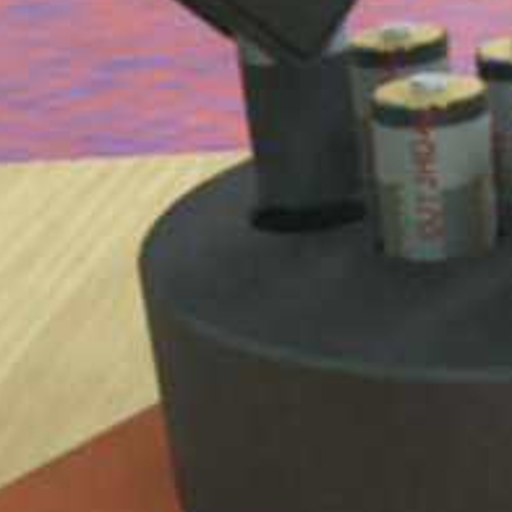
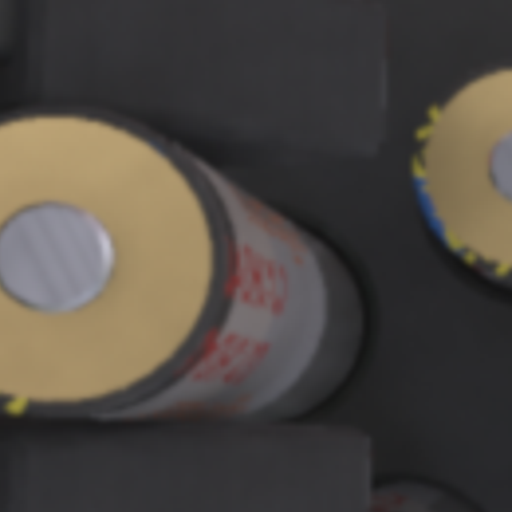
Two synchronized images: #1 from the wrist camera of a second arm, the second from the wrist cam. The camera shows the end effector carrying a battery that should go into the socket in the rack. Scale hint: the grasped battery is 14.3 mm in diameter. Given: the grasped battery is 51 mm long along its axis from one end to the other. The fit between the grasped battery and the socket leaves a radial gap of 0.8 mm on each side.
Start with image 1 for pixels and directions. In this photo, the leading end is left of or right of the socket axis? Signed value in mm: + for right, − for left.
+1
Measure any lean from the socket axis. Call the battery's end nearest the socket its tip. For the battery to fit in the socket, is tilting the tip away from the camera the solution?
Yes
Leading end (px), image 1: x=311, y=193
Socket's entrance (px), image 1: x=308, y=211
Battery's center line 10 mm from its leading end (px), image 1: x=301, y=118
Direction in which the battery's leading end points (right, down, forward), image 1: [0.10, 0.89, 0.44]
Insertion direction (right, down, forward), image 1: [0.08, 0.88, 0.47]
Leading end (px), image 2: x=256, y=322
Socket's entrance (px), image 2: x=253, y=319
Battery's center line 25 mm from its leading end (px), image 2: x=178, y=297
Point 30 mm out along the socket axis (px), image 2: x=158, y=308
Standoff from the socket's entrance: 2 mm
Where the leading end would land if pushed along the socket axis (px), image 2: x=262, y=323
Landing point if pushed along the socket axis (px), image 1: x=313, y=210
